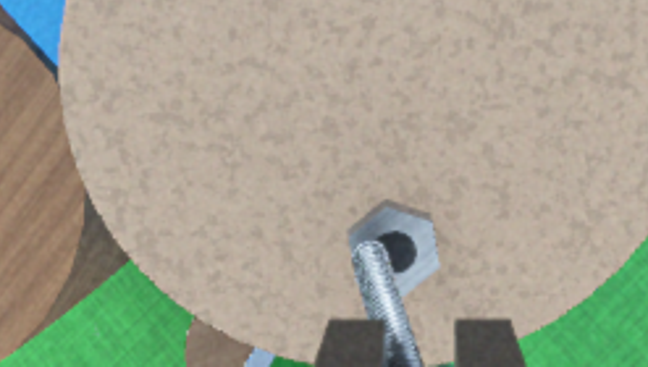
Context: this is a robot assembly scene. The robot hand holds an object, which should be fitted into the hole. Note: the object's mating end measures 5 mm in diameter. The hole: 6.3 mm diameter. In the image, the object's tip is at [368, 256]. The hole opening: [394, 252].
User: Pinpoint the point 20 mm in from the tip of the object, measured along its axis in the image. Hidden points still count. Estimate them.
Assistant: [397, 351]
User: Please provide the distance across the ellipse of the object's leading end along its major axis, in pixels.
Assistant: 36 px
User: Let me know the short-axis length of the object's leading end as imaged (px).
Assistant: 31 px
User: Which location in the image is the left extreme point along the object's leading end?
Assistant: [351, 259]
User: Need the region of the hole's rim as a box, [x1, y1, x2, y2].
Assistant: [371, 231, 416, 274]
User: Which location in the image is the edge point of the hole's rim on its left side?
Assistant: [371, 254]
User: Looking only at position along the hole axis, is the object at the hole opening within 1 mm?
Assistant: yes
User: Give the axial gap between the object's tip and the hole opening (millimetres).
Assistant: 0.6 mm
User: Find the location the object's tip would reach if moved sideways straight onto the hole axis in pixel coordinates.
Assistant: [394, 255]
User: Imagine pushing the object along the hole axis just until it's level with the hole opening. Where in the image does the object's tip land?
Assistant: [368, 253]
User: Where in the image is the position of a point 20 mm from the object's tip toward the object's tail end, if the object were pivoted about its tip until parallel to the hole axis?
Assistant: [372, 350]
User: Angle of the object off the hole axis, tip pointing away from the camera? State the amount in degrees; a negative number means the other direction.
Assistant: -1.6
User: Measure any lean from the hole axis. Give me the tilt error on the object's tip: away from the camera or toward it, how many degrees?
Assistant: Toward the camera, 1.6°
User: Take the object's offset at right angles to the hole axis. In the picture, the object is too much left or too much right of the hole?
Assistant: Too much left
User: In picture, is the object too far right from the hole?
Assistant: No
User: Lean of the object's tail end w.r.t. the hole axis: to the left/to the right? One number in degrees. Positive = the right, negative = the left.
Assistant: +8.8
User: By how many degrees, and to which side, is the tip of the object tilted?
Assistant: 8.8° to the left
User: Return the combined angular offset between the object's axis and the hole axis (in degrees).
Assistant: 8.9°
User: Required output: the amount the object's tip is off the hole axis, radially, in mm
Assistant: 3.5 mm
